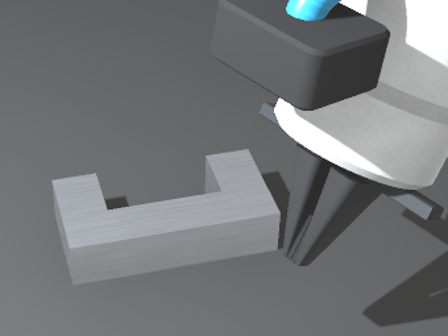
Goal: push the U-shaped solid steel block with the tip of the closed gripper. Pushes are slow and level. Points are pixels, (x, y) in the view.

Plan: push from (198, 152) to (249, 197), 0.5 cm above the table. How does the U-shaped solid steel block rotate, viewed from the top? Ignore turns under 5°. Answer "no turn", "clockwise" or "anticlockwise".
clockwise
